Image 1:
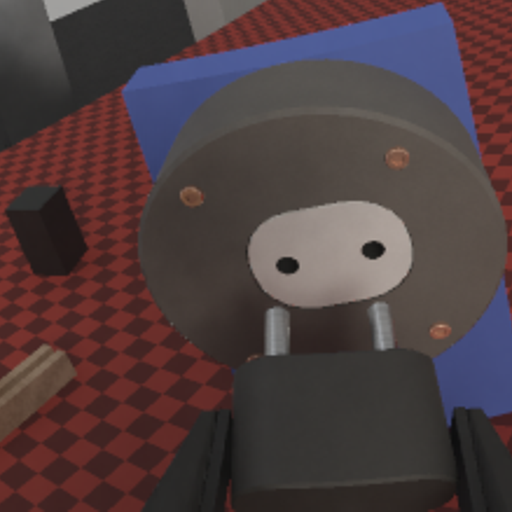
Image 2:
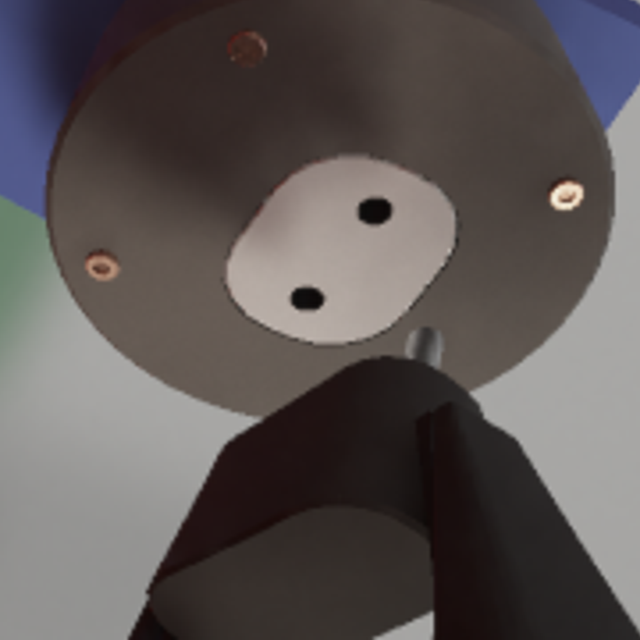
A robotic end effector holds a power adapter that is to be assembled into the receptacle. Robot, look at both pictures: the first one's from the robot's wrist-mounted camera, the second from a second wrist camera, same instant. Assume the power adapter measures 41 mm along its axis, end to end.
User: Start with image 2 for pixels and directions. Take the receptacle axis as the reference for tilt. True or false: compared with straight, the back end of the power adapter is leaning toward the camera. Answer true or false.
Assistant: true
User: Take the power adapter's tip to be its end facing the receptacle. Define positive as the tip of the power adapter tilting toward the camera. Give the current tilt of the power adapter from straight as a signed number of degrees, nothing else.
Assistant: -7
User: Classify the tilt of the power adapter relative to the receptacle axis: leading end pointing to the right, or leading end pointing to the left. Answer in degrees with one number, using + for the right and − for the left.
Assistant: 12
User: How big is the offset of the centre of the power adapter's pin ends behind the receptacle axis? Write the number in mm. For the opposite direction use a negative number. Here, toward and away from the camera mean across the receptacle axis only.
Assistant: 3
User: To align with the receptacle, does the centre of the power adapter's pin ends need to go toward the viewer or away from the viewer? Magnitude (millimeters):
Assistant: Toward, 3 mm
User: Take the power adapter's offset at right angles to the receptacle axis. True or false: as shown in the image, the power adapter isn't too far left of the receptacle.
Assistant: True
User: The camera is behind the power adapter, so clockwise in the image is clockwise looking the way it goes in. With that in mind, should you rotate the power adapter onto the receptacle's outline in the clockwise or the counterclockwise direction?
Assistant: Rotate it in the counterclockwise direction.
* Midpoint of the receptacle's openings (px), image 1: (330, 258)
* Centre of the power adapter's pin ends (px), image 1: (328, 310)
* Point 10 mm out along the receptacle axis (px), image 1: (330, 285)
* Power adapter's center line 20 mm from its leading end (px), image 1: (336, 397)
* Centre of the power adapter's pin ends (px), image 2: (371, 375)
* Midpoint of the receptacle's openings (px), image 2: (340, 256)
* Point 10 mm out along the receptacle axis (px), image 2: (341, 297)
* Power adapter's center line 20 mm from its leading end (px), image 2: (340, 471)
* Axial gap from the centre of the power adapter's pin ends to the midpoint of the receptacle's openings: 24 mm
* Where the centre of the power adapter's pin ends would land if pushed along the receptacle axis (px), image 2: (364, 271)
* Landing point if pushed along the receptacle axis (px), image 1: (328, 242)
